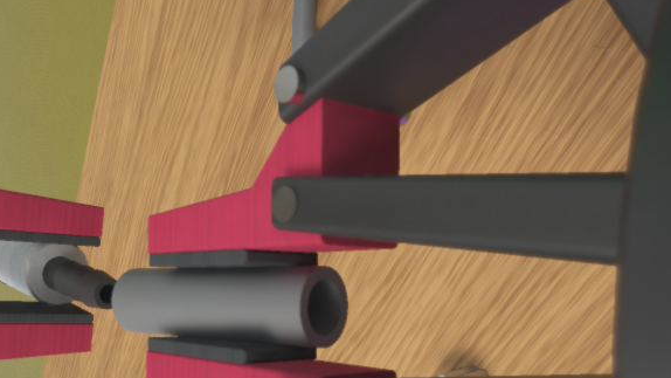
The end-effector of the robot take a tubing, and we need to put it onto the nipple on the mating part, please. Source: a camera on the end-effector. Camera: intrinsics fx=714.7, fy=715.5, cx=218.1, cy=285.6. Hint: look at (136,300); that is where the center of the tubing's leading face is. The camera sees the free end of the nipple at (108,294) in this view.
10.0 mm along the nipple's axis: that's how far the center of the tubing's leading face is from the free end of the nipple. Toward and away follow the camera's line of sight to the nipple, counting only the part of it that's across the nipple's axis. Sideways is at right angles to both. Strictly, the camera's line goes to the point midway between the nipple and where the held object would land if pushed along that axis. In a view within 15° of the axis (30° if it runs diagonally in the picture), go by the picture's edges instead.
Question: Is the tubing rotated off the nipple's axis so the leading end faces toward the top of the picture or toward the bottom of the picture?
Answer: down

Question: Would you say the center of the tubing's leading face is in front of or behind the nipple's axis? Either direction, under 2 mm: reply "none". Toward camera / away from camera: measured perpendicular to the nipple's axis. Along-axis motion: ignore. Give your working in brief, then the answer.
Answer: Leading end at (136,300), nipple at (108,294)
Gap along the axis ≈ 10.0 mm
Pushed straight on, it lands at (113,291)
Its miss has a component of 3.6 px away from the viewer
Scale that way ≈ 4.51 px/mm
Offset = 3.6 / 4.51 = 0.8 mm
So: none

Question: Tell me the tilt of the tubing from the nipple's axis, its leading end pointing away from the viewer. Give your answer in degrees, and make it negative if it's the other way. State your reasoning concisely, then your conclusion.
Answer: Leading end at (136,300)
30 mm back along its center line: (256,304)
If it were straight, that would be at (224,335)
The difference has a component of 22.8 px away from the viewer
At about 5.09 px/mm, that's 22.8 / 5.09 = 4.5 mm
Its back end leans asin(4.5 / 30) = 9° that way, so its leading end points toward the viewer
So: -9
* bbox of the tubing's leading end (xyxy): [110, 268, 160, 332]
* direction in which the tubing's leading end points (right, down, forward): [-0.72, -0.01, 0.69]
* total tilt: 15 degrees
